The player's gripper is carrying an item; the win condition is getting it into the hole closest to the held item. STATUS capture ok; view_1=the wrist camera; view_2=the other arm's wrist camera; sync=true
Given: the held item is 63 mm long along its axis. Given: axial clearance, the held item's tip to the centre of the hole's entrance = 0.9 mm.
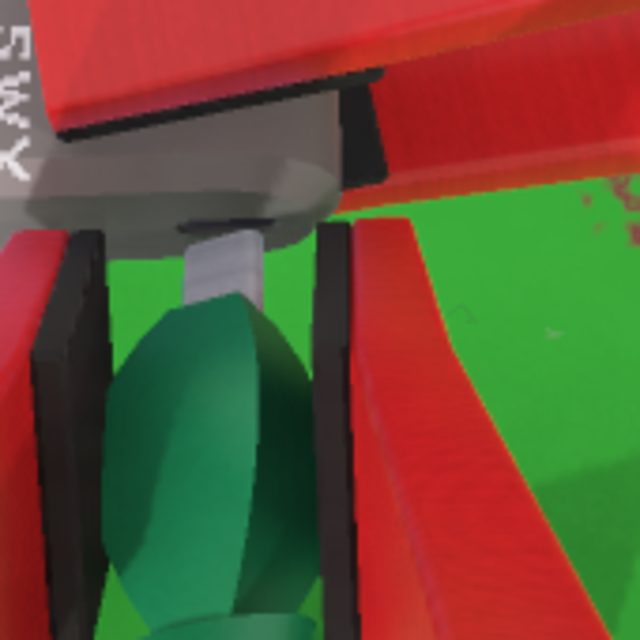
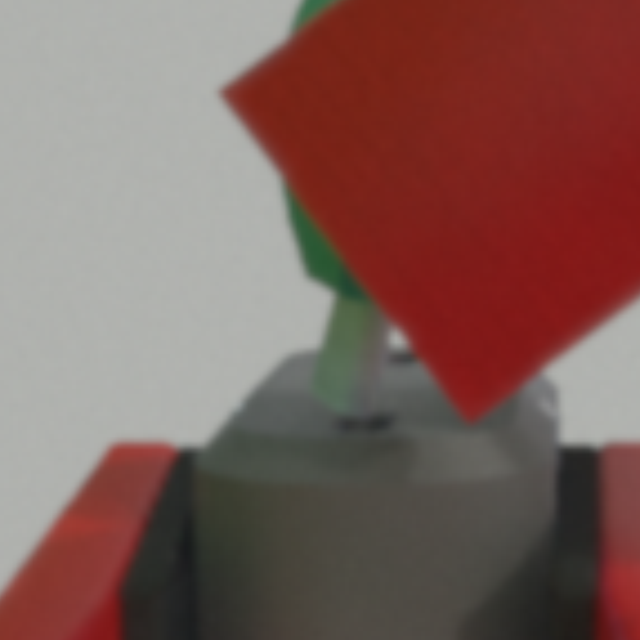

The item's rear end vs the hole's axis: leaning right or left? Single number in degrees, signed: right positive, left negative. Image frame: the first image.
-2.0

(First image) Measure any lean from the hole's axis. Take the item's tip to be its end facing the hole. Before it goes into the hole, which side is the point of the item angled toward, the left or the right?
It's angled toward the right.

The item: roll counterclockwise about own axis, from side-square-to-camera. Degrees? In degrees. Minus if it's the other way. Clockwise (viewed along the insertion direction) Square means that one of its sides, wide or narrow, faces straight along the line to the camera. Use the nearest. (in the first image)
30.5

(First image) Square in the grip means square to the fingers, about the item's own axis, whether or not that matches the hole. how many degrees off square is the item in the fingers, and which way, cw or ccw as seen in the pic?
25.3° ccw

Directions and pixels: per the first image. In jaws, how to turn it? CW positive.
+25.3°

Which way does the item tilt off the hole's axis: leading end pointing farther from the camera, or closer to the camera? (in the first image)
farther

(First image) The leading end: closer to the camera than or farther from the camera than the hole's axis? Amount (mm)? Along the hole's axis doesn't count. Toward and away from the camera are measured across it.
1.5 mm farther

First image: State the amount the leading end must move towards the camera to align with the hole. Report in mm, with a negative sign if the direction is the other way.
1.5

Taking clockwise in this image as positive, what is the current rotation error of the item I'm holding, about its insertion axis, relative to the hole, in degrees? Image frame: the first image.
-25.4°
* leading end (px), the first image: [224, 243]
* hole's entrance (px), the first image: [228, 226]
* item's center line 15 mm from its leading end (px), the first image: [218, 427]
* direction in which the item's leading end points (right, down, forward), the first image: [-0.02, -0.79, 0.61]
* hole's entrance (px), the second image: [364, 420]
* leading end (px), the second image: [339, 404]
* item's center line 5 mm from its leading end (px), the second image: [361, 317]
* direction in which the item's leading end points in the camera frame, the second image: [-0.25, 0.96, 0.07]
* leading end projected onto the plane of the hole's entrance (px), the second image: [339, 419]
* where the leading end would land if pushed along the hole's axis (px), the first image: [224, 232]

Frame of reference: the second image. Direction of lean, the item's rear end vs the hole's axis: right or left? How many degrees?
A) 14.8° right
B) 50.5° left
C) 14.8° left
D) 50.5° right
A

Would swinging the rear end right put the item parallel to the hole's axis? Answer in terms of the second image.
no
